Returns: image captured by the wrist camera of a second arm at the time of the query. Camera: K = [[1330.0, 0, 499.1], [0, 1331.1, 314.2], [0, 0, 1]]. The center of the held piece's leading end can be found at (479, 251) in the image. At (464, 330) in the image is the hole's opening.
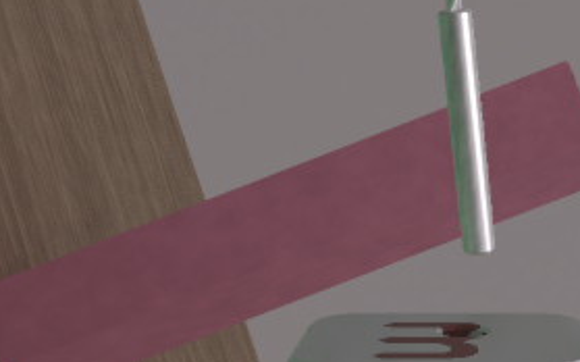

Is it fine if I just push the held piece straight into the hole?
No. Swing the held piece's back end 6° right and 5° away from the camera, pivoting on its leading end. Shift the held piece 1.5 mm left and 30.6 mm towards the camera. Then slide it straight in.
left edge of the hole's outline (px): (441, 331)
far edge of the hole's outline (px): (464, 325)
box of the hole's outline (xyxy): [441, 325, 487, 336]
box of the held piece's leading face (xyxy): [463, 247, 495, 256]
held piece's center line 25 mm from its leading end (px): (455, 17)
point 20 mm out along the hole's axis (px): (462, 96)
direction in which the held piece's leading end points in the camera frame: [0.10, 0.95, 0.31]
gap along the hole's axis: 1.5 mm
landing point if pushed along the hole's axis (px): (479, 265)
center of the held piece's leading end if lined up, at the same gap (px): (464, 314)
